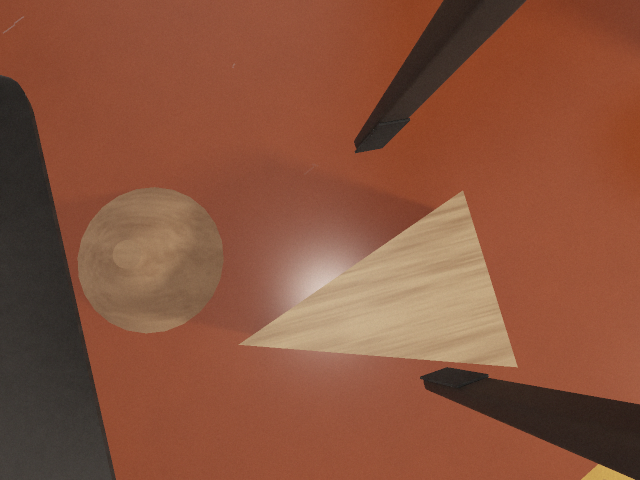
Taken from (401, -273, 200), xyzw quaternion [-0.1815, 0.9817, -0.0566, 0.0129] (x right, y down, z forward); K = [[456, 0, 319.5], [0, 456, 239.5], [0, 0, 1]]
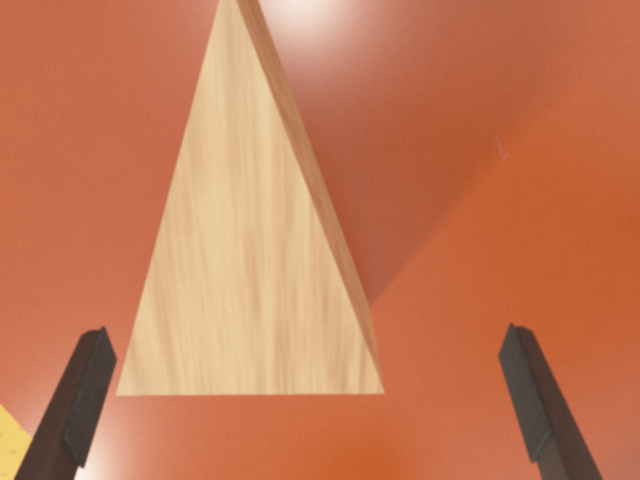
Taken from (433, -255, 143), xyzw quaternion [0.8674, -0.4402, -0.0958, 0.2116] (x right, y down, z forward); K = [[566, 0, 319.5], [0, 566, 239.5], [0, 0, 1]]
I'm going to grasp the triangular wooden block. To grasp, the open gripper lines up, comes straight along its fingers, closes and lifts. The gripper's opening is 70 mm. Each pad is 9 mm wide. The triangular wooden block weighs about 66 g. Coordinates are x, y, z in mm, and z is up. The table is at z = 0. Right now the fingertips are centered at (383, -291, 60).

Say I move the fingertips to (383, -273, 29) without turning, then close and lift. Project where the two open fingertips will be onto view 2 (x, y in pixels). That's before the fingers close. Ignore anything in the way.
(78, 216) and (399, 214)

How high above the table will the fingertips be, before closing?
29 mm

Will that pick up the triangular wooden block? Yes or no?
Yes
